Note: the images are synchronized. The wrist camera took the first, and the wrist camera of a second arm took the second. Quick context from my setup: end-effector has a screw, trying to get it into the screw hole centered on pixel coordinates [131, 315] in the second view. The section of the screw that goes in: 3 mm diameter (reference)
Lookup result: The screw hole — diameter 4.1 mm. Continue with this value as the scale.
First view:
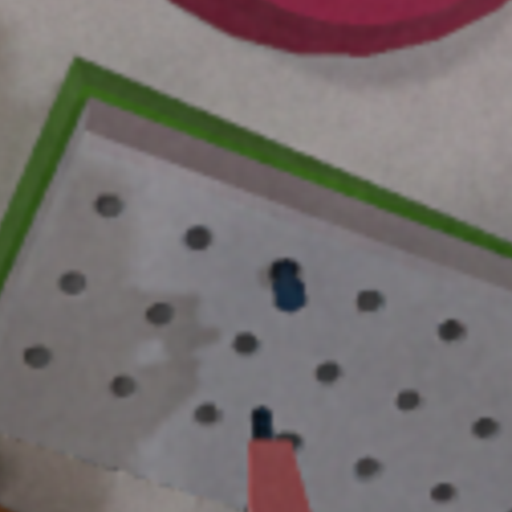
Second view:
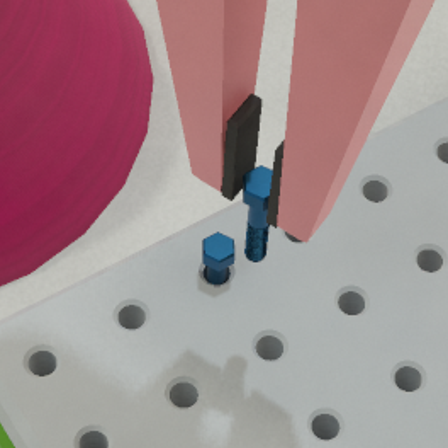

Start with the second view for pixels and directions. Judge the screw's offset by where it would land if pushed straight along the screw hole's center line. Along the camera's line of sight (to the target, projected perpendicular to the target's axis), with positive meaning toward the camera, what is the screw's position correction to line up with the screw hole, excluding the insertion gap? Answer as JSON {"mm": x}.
{"mm": -1.2}
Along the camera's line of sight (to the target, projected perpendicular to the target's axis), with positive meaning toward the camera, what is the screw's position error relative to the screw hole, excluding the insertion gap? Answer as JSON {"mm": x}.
{"mm": 1.2}
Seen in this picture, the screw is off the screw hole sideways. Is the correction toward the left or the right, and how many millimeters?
Toward the left, 16.9 mm
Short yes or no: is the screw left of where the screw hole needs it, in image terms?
No
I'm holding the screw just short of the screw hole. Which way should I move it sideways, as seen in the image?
Left.
